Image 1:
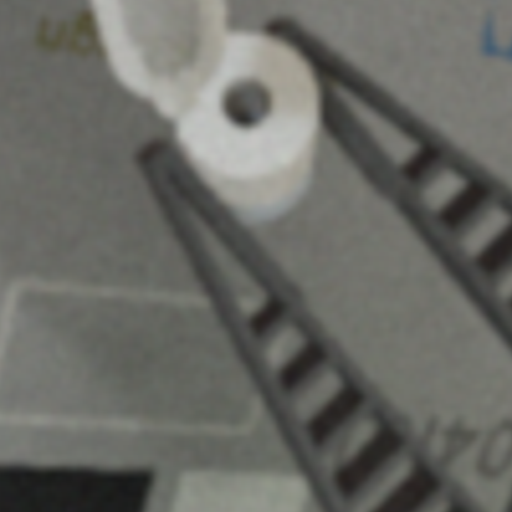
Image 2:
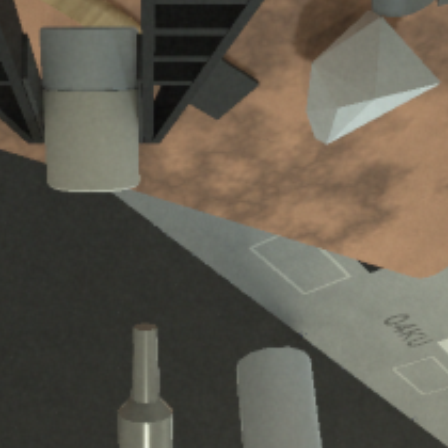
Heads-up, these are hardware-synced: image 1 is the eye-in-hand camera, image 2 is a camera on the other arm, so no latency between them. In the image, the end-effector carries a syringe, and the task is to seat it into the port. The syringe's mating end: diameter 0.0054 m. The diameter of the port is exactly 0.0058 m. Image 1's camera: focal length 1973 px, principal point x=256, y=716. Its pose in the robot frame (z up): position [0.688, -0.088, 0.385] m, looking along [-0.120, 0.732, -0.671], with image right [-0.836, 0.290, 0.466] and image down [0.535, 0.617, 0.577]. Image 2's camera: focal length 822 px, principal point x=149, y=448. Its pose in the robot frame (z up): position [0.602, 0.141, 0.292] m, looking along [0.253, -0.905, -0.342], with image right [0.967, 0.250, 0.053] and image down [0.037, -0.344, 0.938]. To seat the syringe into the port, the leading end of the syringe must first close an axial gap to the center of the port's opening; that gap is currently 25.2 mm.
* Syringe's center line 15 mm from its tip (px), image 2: x=145, y=401
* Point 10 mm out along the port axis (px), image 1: x=244, y=75
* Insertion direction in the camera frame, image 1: [0.01, -0.03, 1.00]
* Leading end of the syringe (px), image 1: x=177, y=95
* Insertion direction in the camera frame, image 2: [0.00, -0.89, -0.45]
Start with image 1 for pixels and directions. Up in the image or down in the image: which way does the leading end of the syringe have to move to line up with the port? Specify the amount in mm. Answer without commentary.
6 mm up
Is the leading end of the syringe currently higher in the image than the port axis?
No
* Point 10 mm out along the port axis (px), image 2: x=95, y=243
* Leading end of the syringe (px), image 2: x=145, y=327
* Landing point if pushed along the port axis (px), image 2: x=144, y=185
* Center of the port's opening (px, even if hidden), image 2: x=93, y=184
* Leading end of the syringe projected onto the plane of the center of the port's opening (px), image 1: x=189, y=161
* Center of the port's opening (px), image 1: x=245, y=103
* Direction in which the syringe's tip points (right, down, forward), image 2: [0.00, -0.89, -0.45]
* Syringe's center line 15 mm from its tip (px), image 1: x=168, y=47
